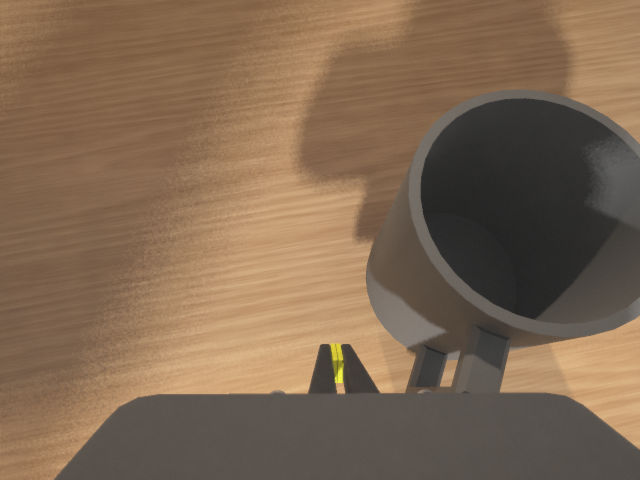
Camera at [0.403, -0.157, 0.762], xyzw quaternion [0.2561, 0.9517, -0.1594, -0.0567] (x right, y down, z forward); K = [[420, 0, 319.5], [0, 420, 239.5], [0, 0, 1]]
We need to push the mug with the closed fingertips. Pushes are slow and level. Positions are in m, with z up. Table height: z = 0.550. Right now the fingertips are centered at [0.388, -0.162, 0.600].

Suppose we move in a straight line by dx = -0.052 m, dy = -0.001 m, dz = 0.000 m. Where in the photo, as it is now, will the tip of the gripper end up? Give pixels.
[445, 283]

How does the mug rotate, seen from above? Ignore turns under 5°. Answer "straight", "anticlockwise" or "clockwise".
straight
